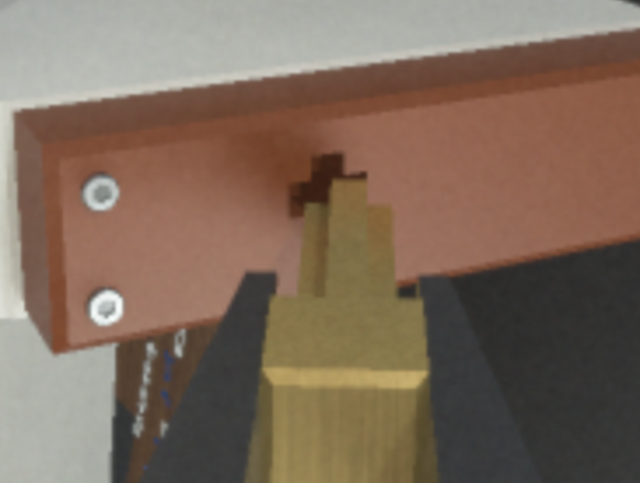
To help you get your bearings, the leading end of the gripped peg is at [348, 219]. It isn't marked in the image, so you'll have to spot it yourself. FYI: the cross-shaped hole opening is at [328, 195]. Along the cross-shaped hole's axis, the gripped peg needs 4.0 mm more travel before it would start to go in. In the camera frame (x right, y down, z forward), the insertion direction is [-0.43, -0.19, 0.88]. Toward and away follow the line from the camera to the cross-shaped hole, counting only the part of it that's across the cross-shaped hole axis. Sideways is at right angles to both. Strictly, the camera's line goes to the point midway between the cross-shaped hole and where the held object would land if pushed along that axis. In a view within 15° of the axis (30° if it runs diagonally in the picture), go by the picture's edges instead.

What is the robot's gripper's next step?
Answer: Swing the gripped peg's tail end 18° toward the top of the picture and 18° away from the viewer, pivoting on its tip. Move the gripped peg 0.7 mm toward the top of the picture and 1.6 mm toward the viewer. Then guide it straight in.
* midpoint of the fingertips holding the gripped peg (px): [346, 321]
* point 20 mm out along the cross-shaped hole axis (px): [407, 255]
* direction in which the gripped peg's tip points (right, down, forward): [0.00, -0.24, 0.97]
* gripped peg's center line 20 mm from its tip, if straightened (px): [431, 283]
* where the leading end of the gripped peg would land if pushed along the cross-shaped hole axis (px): [334, 207]
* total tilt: 25°
